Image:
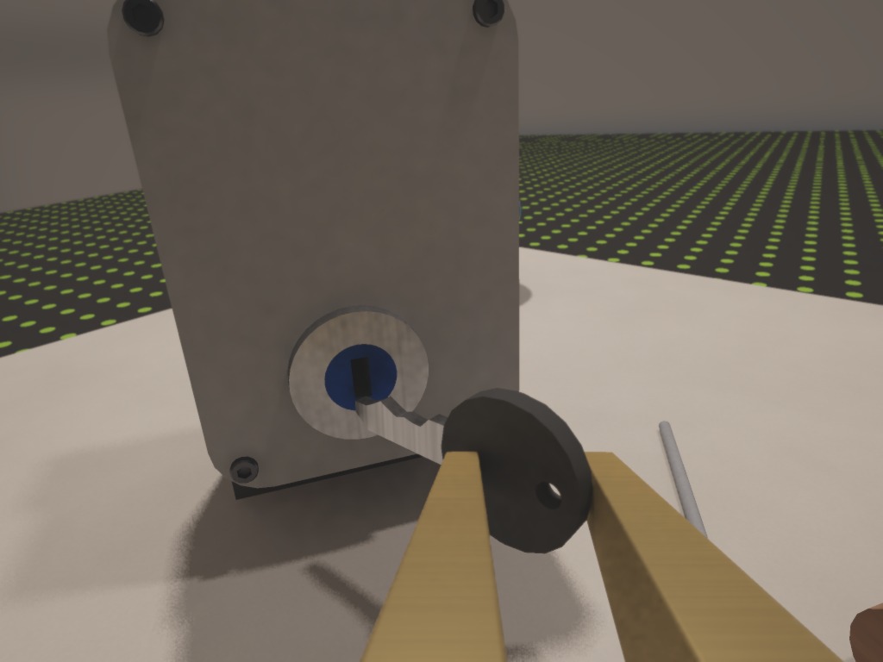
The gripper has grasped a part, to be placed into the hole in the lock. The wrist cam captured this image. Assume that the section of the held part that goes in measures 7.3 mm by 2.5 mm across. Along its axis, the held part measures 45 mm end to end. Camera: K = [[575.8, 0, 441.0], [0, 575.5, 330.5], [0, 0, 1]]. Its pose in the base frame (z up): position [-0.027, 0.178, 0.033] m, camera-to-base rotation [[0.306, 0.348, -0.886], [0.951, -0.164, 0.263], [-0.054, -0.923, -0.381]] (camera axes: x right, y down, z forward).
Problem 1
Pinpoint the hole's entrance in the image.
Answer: (361, 377)
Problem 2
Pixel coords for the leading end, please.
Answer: (360, 404)
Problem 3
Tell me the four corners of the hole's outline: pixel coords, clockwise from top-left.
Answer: (350, 359), (367, 356), (372, 395), (355, 398)
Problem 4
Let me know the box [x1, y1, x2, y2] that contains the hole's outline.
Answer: [350, 356, 372, 398]
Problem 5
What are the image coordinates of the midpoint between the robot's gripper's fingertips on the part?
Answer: (527, 465)
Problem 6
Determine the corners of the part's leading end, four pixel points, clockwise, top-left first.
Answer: (355, 401), (365, 396), (366, 406), (355, 412)
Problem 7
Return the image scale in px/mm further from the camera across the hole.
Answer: 4.9
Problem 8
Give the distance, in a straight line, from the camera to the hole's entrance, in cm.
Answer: 10.6 cm
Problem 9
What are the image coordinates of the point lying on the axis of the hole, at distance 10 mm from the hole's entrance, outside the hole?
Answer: (372, 403)
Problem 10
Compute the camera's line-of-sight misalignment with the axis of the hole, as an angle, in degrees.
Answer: 27
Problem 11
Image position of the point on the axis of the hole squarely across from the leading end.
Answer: (364, 384)
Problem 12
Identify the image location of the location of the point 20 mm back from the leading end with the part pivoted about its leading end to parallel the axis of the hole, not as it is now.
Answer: (385, 465)
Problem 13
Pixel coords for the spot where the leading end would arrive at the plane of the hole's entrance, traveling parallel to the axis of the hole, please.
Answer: (358, 397)
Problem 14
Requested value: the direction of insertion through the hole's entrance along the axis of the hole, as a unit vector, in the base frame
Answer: [-1.00, 0.00, 0.00]
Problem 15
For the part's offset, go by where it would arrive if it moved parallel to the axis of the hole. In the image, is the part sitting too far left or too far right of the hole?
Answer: Left
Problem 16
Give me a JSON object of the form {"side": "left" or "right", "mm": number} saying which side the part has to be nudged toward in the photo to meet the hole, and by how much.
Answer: {"side": "right", "mm": 1.9}
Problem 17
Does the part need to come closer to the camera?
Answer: Yes.
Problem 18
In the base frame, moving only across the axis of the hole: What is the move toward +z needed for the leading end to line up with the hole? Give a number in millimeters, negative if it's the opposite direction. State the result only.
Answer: 3.8
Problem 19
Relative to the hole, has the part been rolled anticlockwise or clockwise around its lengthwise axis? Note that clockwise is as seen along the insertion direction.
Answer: clockwise
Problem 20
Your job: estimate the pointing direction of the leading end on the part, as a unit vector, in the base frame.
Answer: [-0.85, -0.52, 0.01]
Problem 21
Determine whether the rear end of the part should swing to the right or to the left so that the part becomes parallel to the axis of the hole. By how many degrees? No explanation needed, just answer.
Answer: 30° left
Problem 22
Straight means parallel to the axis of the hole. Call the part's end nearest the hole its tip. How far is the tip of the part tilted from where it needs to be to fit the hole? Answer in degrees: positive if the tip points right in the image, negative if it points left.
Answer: -30°
